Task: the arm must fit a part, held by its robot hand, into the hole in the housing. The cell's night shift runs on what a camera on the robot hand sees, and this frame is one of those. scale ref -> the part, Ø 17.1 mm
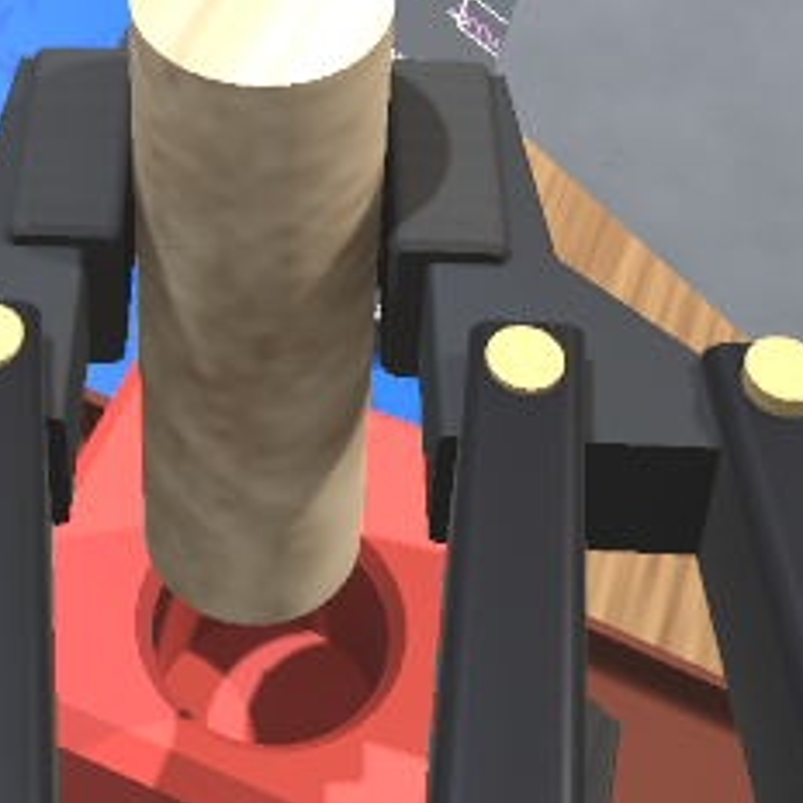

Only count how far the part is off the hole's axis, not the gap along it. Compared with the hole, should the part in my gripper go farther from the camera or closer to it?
It should go closer to the camera.
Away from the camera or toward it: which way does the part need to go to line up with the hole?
toward
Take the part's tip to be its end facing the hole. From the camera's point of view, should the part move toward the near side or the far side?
Toward the near side.
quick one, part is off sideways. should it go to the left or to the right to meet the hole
to the right
